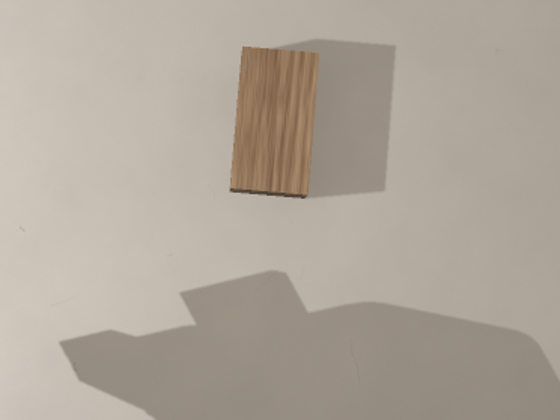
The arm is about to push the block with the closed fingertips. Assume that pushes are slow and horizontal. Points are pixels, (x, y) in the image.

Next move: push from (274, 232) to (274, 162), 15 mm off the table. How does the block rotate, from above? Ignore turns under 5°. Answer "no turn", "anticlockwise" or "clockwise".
no turn
